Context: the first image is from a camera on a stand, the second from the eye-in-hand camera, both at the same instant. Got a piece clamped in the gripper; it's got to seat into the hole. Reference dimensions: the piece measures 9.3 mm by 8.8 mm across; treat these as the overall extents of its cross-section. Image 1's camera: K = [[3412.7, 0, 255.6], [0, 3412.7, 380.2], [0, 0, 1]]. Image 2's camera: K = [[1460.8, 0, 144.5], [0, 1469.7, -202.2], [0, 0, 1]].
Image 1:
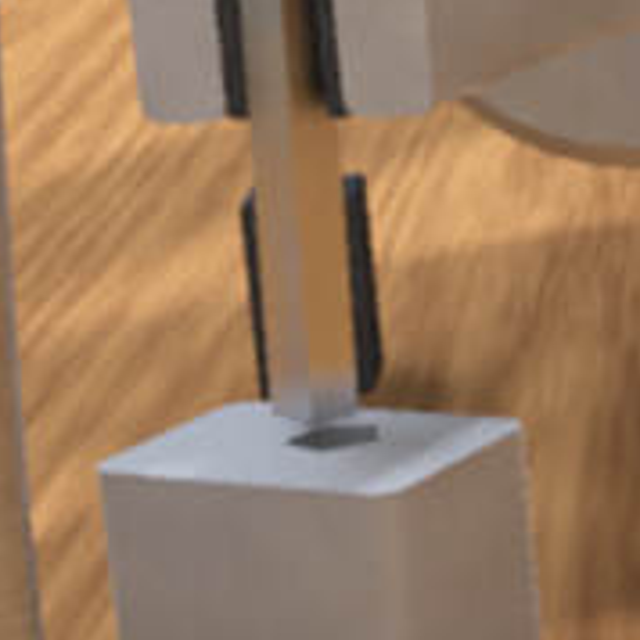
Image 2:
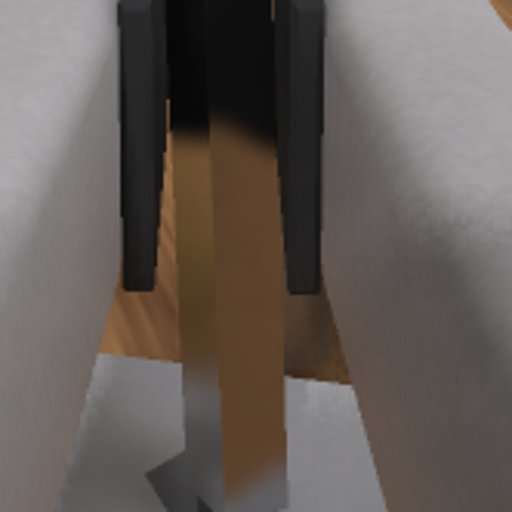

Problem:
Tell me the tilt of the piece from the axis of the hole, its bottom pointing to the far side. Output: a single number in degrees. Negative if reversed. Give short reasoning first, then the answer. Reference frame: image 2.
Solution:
Bottom at [242, 488]
30 mm back along its center line: [230, 173]
If it were straight, that would be at [243, 174]
The difference has a component of 0.4 px to the far side
At about 5.56 px/mm, that's 0.4 / 5.56 = 0.1 mm
Its top leans asin(0.1 / 30) = 0° that way
So: 0
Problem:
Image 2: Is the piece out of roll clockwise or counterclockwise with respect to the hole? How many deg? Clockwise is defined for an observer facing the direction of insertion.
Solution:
counterclockwise, 10°
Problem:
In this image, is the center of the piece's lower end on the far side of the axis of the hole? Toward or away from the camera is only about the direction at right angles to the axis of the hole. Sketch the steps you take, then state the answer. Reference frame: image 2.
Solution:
Image 2: bottom at [242, 488], hole at [204, 483]
Image 1: bottom at [316, 411], hole at [335, 437]
Let g be the gap along the axis, d the offset away from image 2's camera, and s the offset to the right in image 2
s ≈ 3.3 mm
In image 2 it looks -0.4 mm out along the axis: 0.79 g + 0.61 d - 0.01 s = -0.4
In image 1 it looks 3.0 mm out along the axis: 0.97 g - 0.23 d + 0.11 s = 3.0
Solving: g = 2.0 mm, d = -3.2 mm
So: no
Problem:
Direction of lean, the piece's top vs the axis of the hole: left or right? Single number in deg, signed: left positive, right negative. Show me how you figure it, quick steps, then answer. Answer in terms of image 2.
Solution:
Bottom at [242, 488]
30 mm back along its center line: [230, 173]
If it were straight, that would be at [243, 174]
The difference has a component of 12.9 px left
At about 11.92 px/mm, that's 12.9 / 11.92 = 1.1 mm
Its top leans asin(1.1 / 30) = 2° that way, so its bottom points right
So: 2
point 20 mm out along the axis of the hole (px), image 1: [315, 254]
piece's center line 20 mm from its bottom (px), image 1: [302, 230]
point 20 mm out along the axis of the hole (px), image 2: [204, 282]
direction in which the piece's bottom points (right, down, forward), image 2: [0.05, 0.98, 0.21]
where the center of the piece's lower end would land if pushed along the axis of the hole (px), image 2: [242, 507]
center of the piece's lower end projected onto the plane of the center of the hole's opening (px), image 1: [318, 429]
